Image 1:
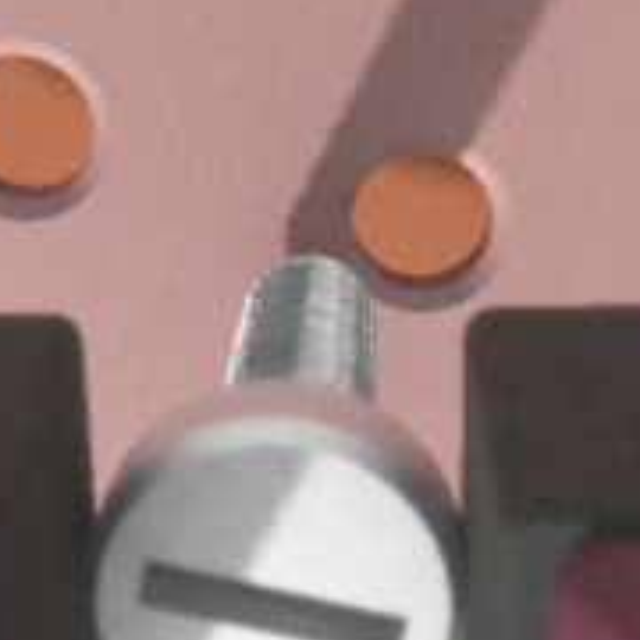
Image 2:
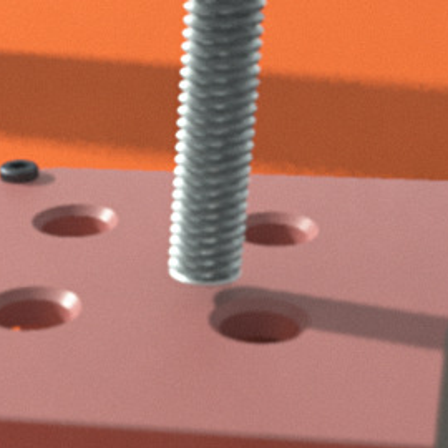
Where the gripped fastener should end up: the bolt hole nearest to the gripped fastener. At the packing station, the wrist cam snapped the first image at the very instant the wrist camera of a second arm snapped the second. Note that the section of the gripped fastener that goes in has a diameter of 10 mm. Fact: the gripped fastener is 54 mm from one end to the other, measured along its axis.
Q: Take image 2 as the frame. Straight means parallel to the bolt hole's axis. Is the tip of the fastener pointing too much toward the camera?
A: Yes
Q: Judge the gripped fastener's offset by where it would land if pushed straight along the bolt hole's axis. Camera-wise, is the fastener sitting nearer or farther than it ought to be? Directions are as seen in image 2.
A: farther
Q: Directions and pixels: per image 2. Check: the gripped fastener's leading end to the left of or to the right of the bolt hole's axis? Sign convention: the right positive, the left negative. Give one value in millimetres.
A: -7.4
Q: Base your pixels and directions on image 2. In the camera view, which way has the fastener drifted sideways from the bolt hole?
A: To the left
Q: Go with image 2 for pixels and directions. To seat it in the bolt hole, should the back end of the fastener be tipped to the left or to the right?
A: left
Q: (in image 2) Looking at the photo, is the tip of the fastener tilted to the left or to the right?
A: To the left.
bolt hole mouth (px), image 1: x=423, y=227
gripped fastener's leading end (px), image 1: x=310, y=317
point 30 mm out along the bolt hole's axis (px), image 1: x=443, y=361
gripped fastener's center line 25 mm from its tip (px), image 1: x=296, y=422
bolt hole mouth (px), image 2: x=259, y=319
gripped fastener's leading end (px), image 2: x=205, y=273
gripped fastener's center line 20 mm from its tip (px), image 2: x=216, y=128
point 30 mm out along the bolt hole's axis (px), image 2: x=269, y=93
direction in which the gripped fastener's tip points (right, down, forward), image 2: [-0.03, 0.85, 0.52]
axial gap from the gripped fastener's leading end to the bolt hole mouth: 3.1 mm
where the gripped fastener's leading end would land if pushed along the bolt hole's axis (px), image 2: x=204, y=294
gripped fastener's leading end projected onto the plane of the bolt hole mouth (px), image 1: x=310, y=304
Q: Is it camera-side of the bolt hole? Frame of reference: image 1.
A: No.
